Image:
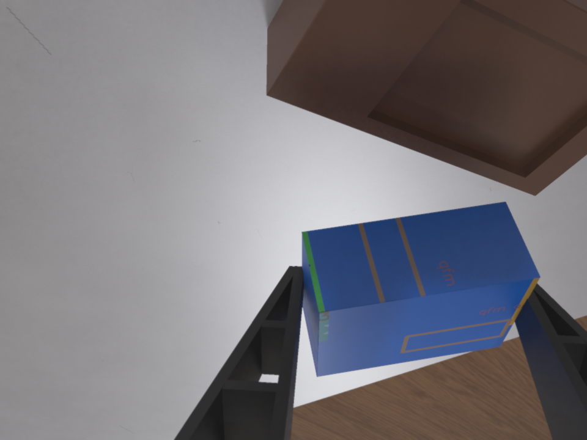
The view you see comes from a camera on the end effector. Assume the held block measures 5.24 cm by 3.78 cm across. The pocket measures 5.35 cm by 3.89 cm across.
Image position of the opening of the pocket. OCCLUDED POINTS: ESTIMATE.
(499, 100)

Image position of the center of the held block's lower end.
(396, 256)

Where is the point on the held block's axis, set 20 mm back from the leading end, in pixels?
(416, 321)

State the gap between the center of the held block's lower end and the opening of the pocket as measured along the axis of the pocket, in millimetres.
22.4 mm

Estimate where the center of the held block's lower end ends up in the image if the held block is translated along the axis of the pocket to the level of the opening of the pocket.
(387, 194)

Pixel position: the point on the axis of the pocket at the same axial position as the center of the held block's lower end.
(519, 165)

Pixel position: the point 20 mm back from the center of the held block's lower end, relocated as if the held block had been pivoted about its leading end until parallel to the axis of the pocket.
(405, 321)

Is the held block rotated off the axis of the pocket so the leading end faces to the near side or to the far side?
Near side

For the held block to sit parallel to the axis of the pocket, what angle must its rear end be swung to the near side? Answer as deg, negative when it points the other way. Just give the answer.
4

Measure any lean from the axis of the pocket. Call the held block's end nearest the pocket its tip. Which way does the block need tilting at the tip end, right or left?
Right

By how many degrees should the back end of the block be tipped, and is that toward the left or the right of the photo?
8°, toward the left.

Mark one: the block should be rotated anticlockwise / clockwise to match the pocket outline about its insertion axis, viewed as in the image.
clockwise

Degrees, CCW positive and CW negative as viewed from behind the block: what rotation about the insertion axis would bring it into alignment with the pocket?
-28°

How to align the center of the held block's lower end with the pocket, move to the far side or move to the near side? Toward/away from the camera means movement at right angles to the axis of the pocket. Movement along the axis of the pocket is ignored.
Near side

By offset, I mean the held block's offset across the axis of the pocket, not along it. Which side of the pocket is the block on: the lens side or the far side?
the far side

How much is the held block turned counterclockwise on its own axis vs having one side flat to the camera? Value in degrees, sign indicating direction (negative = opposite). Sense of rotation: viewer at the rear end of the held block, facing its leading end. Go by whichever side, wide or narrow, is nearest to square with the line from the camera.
-16
